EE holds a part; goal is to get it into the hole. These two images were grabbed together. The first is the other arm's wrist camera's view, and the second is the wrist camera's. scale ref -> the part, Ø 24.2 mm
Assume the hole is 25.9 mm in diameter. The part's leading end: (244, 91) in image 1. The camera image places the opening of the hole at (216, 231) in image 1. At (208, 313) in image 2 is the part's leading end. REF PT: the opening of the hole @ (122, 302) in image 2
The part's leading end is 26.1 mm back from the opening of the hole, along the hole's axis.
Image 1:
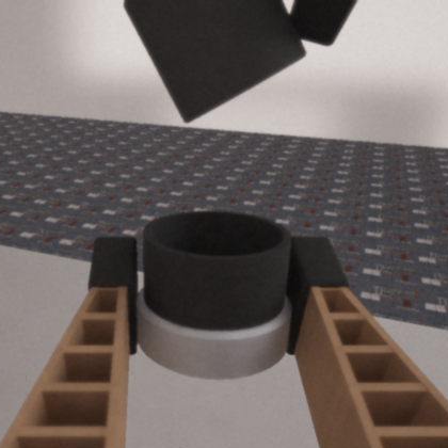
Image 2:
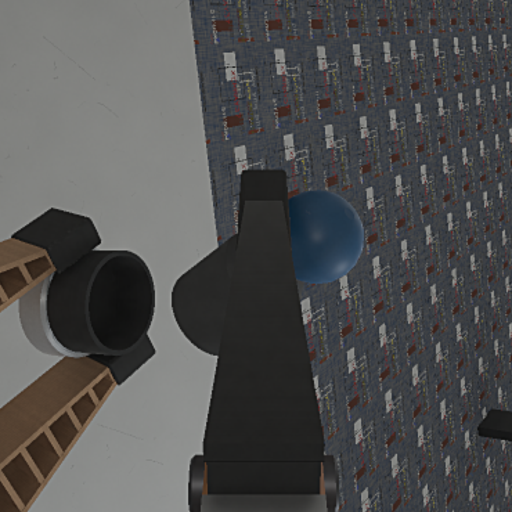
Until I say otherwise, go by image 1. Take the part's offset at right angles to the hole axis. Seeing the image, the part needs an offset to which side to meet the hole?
The left
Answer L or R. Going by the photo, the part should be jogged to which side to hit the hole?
L
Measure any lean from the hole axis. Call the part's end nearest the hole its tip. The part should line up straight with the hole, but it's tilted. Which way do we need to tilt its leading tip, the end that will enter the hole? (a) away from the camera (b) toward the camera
a
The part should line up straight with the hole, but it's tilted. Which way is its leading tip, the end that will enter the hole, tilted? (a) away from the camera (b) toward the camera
b
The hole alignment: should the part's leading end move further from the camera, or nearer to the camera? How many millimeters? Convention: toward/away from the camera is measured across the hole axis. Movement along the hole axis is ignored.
3 mm nearer
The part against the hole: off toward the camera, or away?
away
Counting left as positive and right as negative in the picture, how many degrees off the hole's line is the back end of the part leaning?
30°
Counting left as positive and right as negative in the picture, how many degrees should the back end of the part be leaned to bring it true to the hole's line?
-30°
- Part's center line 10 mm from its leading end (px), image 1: (218, 39)
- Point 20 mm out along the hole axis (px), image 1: (221, 127)
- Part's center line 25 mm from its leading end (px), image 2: (270, 269)
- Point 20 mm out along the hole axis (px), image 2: (180, 304)
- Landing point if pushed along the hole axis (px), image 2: (131, 309)
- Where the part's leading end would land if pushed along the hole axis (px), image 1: (235, 228)
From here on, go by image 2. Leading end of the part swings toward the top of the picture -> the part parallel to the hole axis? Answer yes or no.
Yes
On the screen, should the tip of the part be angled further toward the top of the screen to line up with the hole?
Yes
